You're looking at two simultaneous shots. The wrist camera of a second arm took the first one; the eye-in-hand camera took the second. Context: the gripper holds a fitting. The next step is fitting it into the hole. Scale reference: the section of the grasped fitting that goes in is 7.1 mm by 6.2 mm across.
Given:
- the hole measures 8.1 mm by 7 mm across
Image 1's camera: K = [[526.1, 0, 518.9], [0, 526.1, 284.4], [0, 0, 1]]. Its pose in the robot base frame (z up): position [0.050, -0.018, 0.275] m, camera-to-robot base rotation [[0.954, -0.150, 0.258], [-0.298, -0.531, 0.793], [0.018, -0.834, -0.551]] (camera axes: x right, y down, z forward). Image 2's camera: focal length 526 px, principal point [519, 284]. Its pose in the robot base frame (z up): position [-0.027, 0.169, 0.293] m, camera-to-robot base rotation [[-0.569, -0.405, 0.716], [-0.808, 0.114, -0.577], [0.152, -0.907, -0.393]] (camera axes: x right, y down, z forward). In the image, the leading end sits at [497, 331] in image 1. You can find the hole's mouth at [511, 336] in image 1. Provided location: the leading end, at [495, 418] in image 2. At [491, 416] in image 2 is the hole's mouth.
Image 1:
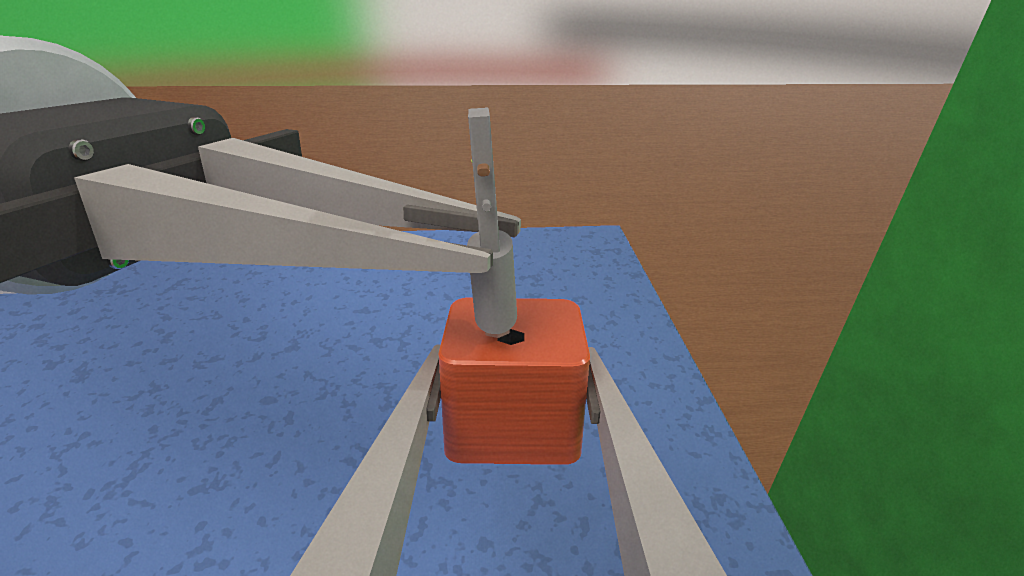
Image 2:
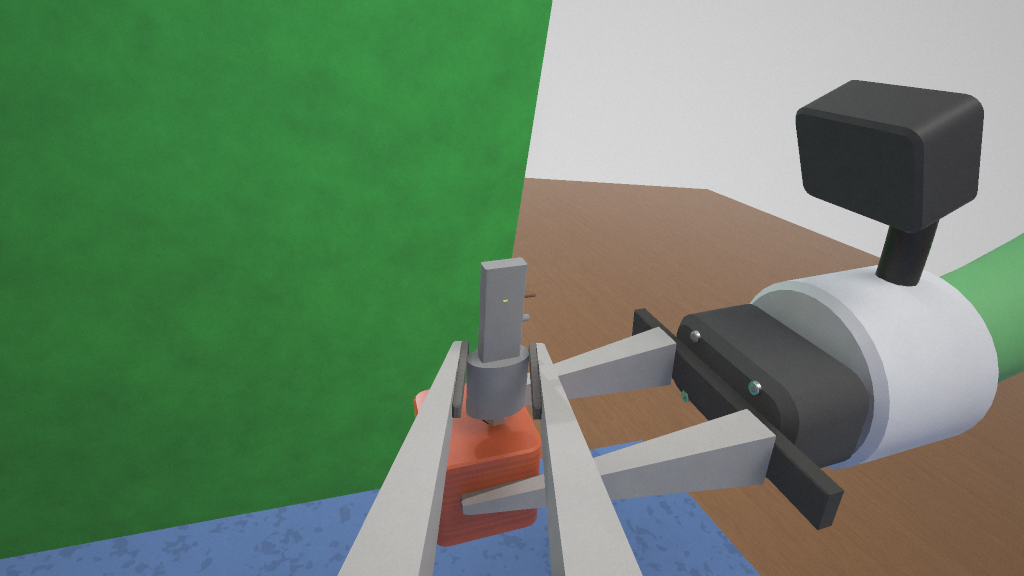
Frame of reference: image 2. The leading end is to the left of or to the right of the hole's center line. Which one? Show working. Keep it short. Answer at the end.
Leading end at [495, 418], hole at [491, 416]
Gap along the axis ≈ 1.8 mm
Pushed straight in, it lands at [495, 423]
Its miss has a component of 3.6 px right
Scale that way ≈ 3.17 px/mm
Offset = 3.6 / 3.17 = 1.1 mm
=> Right
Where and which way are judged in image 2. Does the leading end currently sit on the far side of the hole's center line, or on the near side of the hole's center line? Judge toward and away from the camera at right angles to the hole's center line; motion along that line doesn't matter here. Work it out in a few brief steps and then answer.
Image 2: leading end at [495, 418], hole at [491, 416]
Image 1: leading end at [497, 331], hole at [511, 336]
Let g be the gap along the axis, d the offset away from image 2's camera, and s the offset to the right in image 2
s ≈ 1.1 mm
In image 2 it looks -0.7 mm out along the axis: 0.77 g + 0.64 d = -0.7
In image 1 it looks -3.6 mm across the axis (right is positive): 0.96 d - 0.27 s = -3.6
Solving: g = 2.0 mm, d = -3.4 mm
=> Near side
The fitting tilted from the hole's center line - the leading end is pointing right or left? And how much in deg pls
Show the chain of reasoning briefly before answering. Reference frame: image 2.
Leading end at [495, 418]
50 mm back along its center line: [503, 277]
If it were straight, that would be at [495, 272]
The difference has a component of 7.6 px right
At about 3.74 px/mm, that's 7.6 / 3.74 = 2.0 mm
Its rear end leans asin(2.0 / 50) = 2° that way, so its leading end points left
=> Left, 2 deg
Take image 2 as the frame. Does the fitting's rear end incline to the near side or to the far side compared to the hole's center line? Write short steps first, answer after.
If it were straight, the fitting would be seen about 50° from end-on
It's seen about 46° from end-on
Its rear end leans 50 - 46 = 4° to the near side, so its leading end points to the far side
=> Near side
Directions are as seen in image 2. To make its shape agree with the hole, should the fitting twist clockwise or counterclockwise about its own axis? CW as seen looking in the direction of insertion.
Clockwise
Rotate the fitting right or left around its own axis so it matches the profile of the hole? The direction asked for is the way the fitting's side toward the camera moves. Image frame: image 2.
Left
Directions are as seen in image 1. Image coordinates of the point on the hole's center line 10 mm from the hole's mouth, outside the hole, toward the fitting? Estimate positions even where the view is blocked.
[511, 302]
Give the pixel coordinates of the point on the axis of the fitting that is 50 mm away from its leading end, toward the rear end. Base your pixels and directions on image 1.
[480, 133]
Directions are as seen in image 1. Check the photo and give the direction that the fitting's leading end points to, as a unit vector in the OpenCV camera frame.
[0.05, 0.89, 0.45]
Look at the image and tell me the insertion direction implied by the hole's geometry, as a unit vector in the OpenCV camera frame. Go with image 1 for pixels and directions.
[-0.02, 0.90, 0.43]
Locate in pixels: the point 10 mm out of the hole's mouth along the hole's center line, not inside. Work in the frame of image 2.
[491, 390]
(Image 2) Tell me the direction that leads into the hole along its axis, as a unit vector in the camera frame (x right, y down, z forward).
[-0.02, 0.90, 0.44]
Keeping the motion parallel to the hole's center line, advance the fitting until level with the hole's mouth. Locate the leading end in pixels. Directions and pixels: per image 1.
[497, 337]
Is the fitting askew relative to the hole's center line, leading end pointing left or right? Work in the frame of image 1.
Right
